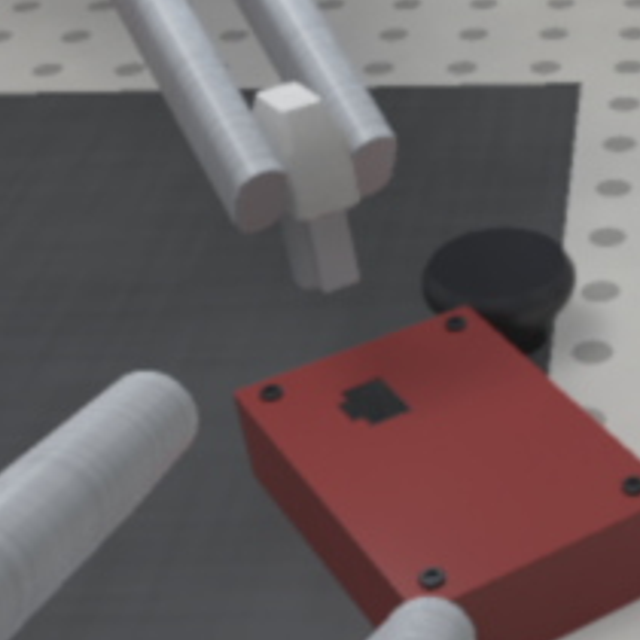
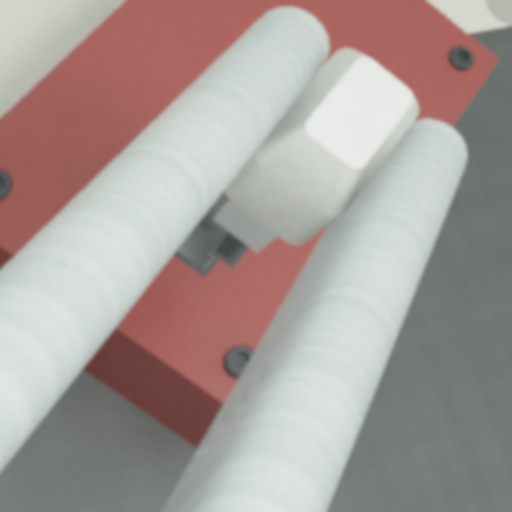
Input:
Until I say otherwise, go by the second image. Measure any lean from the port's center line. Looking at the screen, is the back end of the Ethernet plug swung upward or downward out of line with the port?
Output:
downward

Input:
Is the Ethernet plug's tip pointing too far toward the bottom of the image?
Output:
No

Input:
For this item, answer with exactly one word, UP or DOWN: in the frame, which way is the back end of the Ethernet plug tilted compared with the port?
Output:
DOWN

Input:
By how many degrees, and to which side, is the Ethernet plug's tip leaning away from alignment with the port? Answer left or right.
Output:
2 degrees, right

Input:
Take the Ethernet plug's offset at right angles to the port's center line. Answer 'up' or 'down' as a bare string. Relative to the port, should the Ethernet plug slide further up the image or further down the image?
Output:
up

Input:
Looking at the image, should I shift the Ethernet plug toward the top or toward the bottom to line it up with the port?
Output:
Shift it toward the top of the image.

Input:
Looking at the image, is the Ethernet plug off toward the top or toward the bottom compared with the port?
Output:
It's off toward the bottom of the image.
